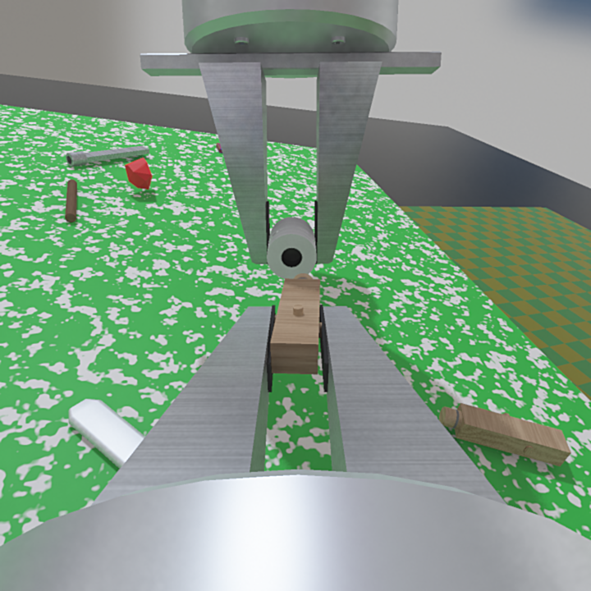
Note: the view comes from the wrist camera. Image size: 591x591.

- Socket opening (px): (291, 257)

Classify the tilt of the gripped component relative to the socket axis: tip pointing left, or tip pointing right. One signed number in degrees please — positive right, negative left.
3
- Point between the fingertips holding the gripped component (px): (297, 317)

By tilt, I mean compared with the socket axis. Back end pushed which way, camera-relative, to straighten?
Away from the camera.

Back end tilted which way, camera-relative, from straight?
Toward the camera.
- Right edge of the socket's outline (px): (302, 257)
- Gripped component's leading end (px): (303, 283)
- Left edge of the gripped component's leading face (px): (292, 282)
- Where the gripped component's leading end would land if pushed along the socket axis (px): (302, 251)
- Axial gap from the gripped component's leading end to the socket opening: 29.0 mm
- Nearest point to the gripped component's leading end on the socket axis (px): (290, 290)

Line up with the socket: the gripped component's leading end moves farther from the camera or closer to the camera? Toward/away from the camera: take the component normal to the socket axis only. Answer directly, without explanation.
Farther

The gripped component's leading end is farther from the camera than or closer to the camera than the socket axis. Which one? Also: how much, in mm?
Closer, 2.7 mm
